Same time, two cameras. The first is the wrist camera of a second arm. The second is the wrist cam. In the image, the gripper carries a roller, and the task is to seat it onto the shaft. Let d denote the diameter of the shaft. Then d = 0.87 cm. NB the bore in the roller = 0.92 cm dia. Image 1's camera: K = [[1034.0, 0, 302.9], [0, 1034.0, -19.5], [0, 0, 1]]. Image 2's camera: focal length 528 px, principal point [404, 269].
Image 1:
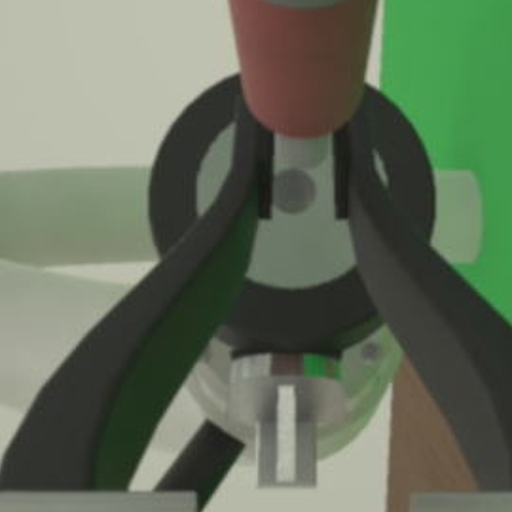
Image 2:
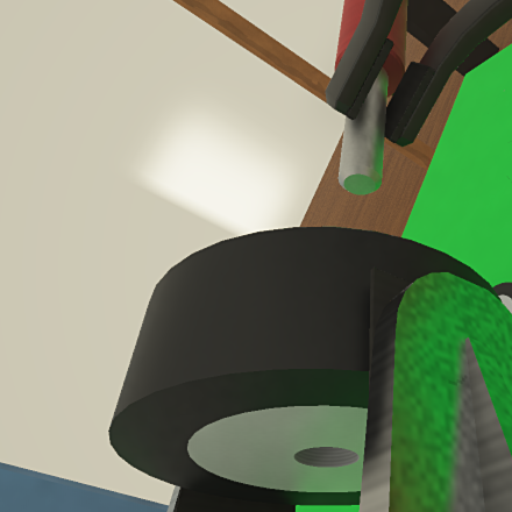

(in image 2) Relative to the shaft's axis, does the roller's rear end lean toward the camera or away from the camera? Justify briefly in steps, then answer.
Leading end at [334, 336]
10 mm back along its center line: [330, 394]
If it were straight, that would be at [327, 396]
The difference has a component of 2.1 px toward the camera
At about 2.04 px/mm, that's 2.1 / 2.04 = 1.0 mm
Its rear end leans asin(1.0 / 10) = 6° that way, so its leading end points away from the camera
Answer: toward
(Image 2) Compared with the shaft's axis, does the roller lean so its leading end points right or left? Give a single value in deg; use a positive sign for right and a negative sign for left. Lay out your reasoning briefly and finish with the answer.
Leading end at [334, 336]
10 mm back along its center line: [330, 394]
If it were straight, that would be at [327, 396]
The difference has a component of 2.6 px right
At about 6.58 px/mm, that's 2.6 / 6.58 = 0.4 mm
Its rear end leans asin(0.4 / 10) = 2° that way, so its leading end points left
Answer: -2
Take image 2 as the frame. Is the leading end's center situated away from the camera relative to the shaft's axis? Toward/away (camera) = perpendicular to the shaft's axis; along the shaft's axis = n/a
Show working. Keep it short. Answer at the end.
Image 2: leading end at [334, 336], shaft at [359, 184]
Image 1: leading end at [292, 190], shaft at [303, 145]
Let g be the gap along the axis, d the offset away from image 2's camera, and s the offset to the right in image 2
s ≈ -1.9 mm
In image 2 it looks 24.9 mm out along the axis: 0.76 g + 0.65 d + 0.01 s = 24.9
In image 1 it looks 8.6 mm out along the axis: 0.26 g - 0.85 d + 0.46 s = 8.6
Solving: g = 33.5 mm, d = -0.9 mm
Answer: no
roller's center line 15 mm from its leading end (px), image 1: [292, 214]
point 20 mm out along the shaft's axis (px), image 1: [303, 174]
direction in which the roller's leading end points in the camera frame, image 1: [0.01, -0.50, -0.86]
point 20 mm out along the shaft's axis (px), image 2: [351, 270]
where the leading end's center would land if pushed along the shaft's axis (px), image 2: [350, 180]
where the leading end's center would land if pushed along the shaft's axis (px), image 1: [290, 145]
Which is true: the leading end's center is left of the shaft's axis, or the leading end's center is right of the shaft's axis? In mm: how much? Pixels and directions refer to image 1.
left, 2.1 mm
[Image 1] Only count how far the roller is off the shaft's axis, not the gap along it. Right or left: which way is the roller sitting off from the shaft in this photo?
left
